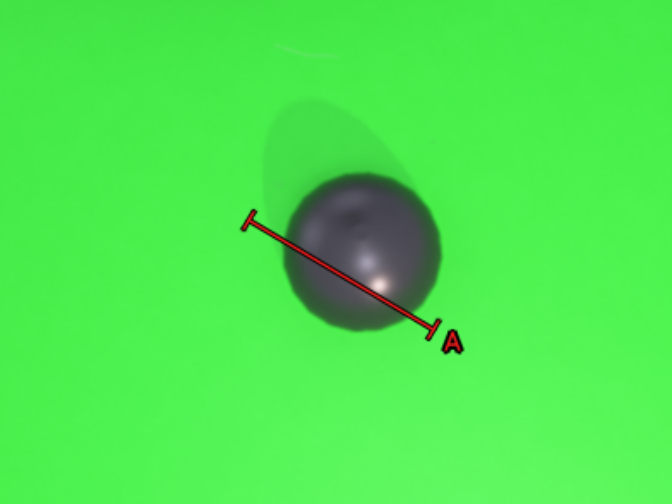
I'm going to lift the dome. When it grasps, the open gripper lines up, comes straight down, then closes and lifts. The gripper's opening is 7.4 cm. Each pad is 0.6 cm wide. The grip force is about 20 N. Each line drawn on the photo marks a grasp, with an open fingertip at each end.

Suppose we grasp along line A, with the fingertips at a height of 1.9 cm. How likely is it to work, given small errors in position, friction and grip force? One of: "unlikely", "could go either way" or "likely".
unlikely
